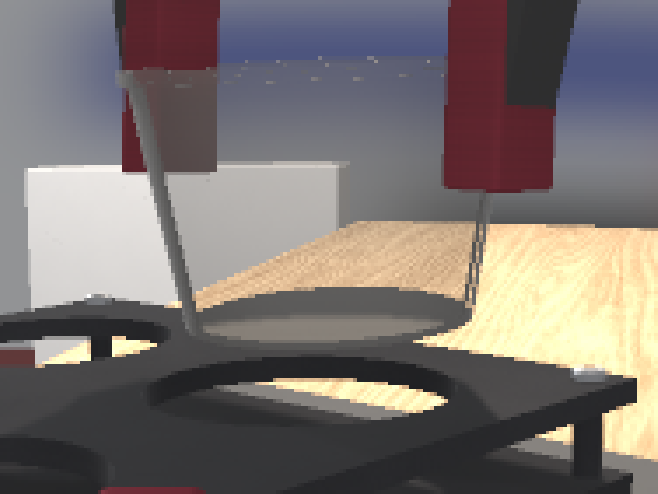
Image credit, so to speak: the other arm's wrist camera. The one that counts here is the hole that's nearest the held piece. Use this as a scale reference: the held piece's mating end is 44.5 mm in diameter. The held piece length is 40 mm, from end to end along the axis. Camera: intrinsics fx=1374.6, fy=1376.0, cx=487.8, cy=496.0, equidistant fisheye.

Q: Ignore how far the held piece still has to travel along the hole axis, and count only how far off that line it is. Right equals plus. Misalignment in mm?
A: 4.8 mm

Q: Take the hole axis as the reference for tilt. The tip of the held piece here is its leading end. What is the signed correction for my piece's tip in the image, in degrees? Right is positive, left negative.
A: -2°

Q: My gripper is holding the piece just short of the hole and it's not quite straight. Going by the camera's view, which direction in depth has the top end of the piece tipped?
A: Toward the camera

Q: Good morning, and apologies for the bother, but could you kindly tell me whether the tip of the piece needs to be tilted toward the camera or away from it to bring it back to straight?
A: Toward

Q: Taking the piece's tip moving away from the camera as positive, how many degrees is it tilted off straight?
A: 2°
